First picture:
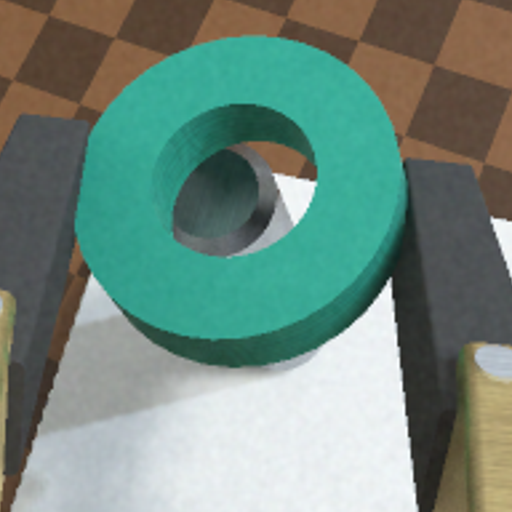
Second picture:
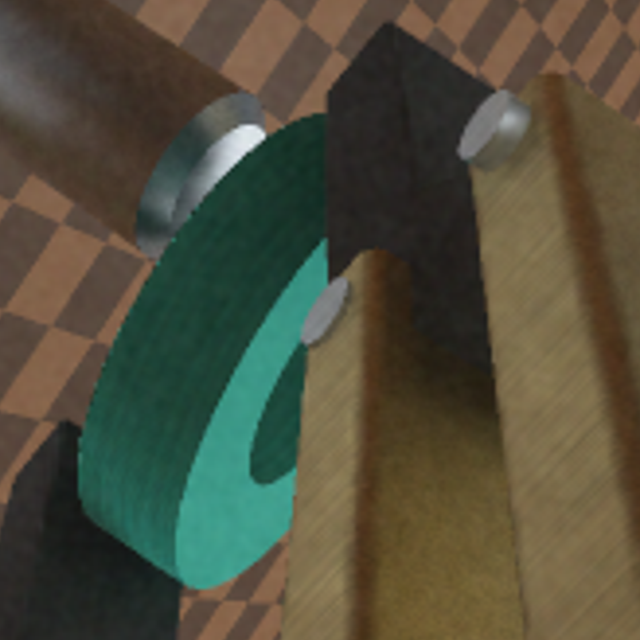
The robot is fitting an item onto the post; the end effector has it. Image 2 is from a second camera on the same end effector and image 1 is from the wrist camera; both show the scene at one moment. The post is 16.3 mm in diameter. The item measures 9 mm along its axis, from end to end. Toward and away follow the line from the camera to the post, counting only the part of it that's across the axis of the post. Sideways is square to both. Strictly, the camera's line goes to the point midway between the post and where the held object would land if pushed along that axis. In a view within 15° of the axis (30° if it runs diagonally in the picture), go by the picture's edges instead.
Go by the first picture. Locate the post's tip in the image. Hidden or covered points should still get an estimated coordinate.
(211, 192)
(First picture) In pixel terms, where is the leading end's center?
(250, 213)
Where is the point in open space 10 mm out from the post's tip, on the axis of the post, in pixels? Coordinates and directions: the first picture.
(195, 162)
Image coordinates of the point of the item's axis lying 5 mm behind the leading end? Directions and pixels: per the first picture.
(241, 194)
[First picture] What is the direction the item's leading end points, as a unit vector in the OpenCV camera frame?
[0.20, 0.53, 0.82]
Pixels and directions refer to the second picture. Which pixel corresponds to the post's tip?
(219, 188)
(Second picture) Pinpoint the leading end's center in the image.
(224, 320)
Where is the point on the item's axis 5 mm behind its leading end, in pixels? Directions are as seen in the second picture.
(275, 351)
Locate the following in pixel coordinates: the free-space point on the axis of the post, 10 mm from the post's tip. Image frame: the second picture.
(310, 250)
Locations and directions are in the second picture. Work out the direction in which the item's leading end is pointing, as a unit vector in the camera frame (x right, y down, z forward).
[-0.81, -0.44, 0.38]
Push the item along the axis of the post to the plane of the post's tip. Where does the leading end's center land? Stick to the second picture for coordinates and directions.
(149, 265)
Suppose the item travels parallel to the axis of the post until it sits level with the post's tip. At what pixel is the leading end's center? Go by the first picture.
(261, 236)
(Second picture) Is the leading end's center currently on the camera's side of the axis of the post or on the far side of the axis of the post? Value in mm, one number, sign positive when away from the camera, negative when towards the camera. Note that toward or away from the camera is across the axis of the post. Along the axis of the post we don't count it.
-2.5
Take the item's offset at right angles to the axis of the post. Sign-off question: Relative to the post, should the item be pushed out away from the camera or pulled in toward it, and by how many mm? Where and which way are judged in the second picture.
Out away from the camera, 2.5 mm
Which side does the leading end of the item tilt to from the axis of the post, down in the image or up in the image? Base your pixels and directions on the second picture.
down
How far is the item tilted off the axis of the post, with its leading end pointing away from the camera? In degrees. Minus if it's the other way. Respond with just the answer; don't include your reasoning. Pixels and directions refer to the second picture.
-3.3
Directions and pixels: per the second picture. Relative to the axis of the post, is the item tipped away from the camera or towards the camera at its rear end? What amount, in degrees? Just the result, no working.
3.3° away
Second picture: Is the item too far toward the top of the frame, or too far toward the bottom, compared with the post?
Too far toward the bottom
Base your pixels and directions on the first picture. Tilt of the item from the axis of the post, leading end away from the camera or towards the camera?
towards
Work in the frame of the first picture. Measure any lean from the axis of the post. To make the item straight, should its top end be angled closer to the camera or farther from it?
It should be angled closer to the camera.
